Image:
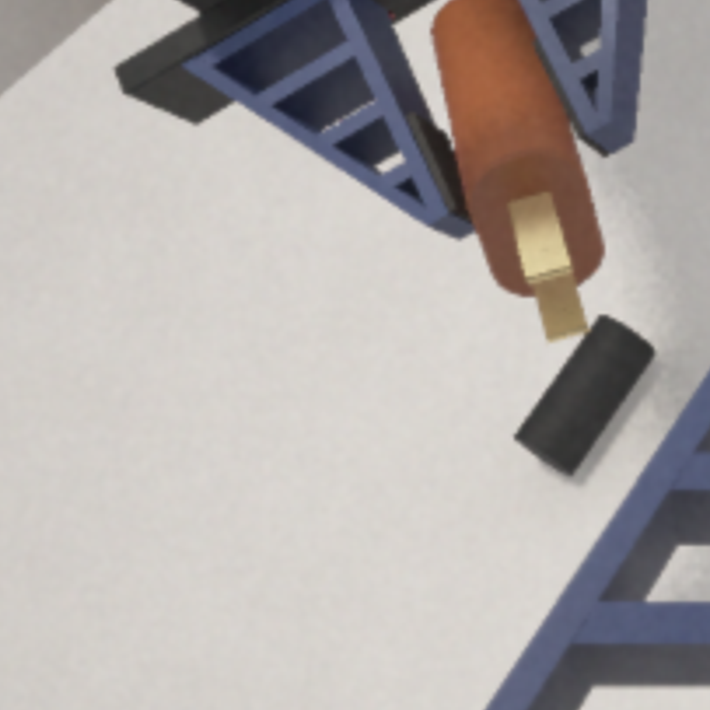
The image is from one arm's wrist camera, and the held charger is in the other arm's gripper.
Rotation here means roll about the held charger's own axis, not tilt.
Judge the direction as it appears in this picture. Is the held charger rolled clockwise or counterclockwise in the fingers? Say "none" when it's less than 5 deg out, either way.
clockwise
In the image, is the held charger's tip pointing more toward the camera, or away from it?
toward
